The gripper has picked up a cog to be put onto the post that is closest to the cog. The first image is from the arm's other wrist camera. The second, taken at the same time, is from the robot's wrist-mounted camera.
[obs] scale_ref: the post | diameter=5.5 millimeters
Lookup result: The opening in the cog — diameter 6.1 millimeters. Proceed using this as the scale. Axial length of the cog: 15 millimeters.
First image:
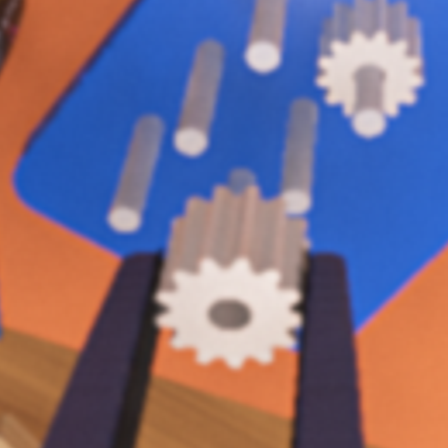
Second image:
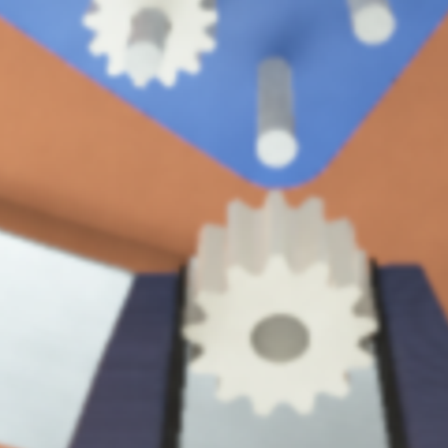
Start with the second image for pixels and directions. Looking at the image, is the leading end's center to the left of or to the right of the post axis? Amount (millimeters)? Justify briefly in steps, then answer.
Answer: Leading end at (278, 268), post at (276, 148)
Gap along the axis ≈ 42.2 mm
Pushed straight on, it lands at (273, 123)
Its miss has a component of 2.4 px to the left
Scale that way ≈ 7.18 px/mm
Offset = 2.4 / 7.18 = 0.3 mm
Answer: Left, 0.3 mm
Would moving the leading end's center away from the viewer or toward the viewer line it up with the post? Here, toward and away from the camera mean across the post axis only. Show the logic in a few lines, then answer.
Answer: The second image: leading end at (278, 268), post at (276, 148)
The first image: leading end at (241, 238), post at (263, 56)
Let g be the gap along the axis, d the offset away from the second image's camera, and s the offset to the right in the second image
s ≈ -0.3 mm
In the second image it looks 13.6 mm out along the axis: 0.41 g + 0.91 d = 13.6
In the first image it looks 26.0 mm out along the axis: 0.54 g - 0.83 d + 0.16 s = 26.0
Solving: g = 42.1 mm, d = -4.0 mm
Answer: Away
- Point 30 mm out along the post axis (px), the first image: (245, 164)
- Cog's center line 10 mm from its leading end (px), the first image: (234, 287)
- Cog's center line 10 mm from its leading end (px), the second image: (279, 313)
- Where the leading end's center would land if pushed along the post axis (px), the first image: (266, 75)
